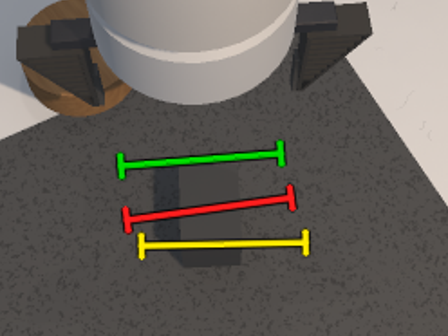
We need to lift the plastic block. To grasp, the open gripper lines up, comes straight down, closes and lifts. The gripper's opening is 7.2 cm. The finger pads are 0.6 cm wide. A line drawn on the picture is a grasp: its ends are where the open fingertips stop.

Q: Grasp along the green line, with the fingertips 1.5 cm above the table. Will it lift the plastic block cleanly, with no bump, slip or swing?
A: No.
